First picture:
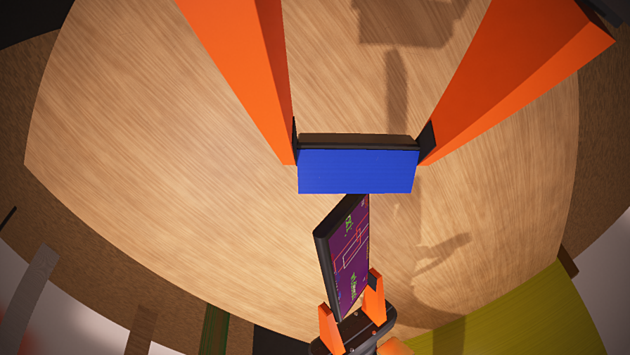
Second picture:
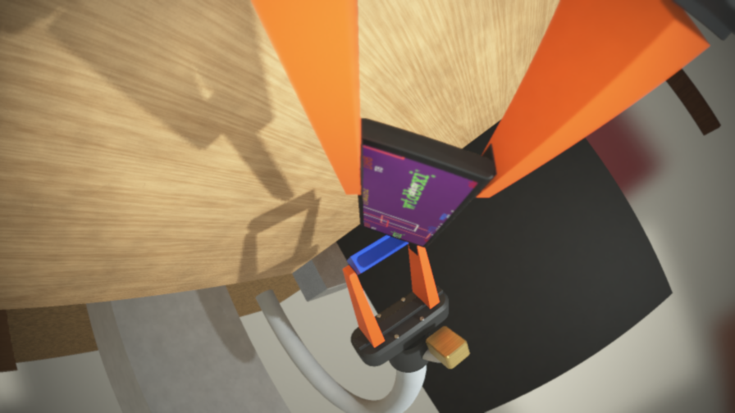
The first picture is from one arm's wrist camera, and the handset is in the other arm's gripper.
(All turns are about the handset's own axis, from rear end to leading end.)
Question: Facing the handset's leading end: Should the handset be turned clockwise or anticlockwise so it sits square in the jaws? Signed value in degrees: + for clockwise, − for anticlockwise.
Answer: 19
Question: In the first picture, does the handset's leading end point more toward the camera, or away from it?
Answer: Toward
